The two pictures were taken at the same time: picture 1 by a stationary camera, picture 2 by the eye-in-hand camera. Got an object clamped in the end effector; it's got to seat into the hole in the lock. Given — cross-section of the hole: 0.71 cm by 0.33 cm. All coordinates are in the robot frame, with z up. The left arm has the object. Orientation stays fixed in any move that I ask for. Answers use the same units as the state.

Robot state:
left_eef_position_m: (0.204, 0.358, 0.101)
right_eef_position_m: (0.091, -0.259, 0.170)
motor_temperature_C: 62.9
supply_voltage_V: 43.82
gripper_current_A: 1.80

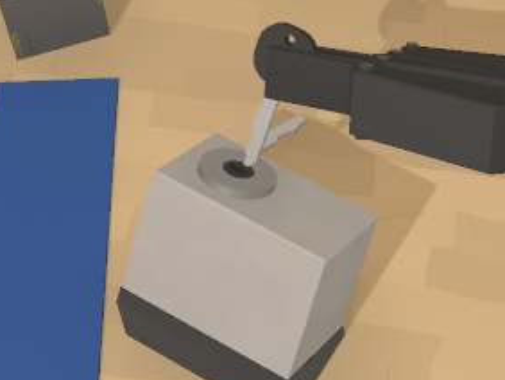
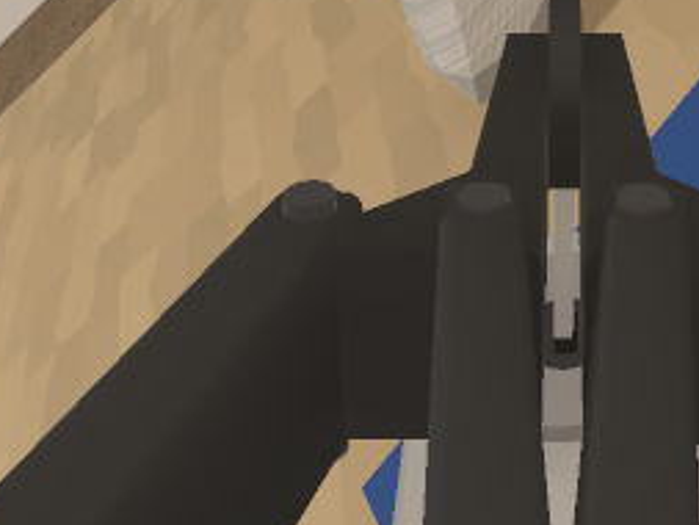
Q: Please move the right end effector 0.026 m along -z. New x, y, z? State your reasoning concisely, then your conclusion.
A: Now at (0.091, -0.259, 0.170)
Move by (0.000, 0.000, -0.026)
x: 0.091 + 0.000 = 0.091
y: -0.259 + 0.000 = -0.259
z: 0.170 - 0.026 = 0.144
Answer: (0.091, -0.259, 0.144)
